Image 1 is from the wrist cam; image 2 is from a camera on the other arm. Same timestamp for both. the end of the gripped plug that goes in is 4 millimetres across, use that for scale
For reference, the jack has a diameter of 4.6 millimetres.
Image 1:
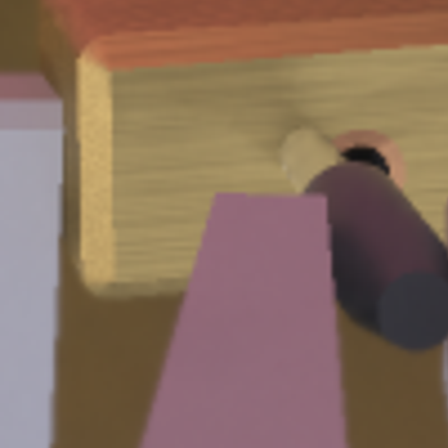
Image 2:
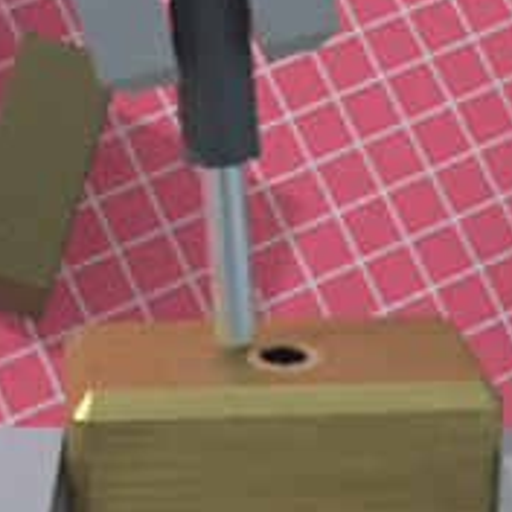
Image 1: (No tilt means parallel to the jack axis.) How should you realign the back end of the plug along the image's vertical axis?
Tilt it down
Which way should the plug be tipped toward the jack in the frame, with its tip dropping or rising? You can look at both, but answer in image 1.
rising
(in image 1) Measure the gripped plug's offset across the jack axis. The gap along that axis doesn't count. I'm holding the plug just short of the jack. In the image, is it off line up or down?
up
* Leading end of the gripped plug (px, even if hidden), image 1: (306, 153)
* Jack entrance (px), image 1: (359, 175)
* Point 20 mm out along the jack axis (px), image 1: (441, 274)
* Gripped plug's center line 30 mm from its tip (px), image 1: (386, 266)
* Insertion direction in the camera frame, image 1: [-0.22, -0.17, 0.96]
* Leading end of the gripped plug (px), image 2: (237, 345)
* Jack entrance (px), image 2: (283, 356)
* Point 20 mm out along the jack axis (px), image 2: (288, 148)
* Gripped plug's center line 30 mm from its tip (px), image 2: (210, 27)
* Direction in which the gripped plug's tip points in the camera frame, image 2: [0.09, 0.98, 0.19]
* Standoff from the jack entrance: 0 mm
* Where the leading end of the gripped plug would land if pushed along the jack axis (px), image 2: (237, 348)
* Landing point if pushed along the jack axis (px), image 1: (304, 151)
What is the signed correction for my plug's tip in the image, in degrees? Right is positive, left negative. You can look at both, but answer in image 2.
-6°
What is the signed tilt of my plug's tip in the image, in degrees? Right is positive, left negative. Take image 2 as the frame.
6°
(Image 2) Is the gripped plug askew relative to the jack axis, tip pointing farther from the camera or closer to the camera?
Closer
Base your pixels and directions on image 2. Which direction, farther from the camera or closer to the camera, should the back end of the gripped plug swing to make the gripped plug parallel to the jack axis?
Closer
